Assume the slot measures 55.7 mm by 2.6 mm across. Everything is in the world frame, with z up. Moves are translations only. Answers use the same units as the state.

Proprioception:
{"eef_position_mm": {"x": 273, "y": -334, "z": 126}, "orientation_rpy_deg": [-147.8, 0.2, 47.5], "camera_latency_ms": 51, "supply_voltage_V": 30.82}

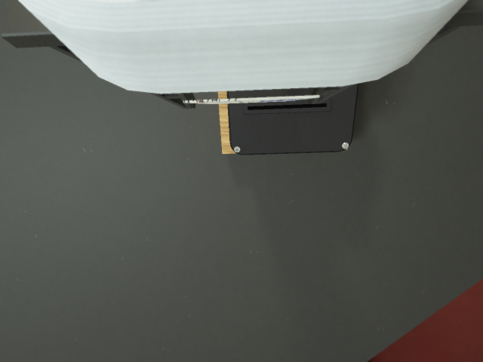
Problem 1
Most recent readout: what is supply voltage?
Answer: 30.82 V
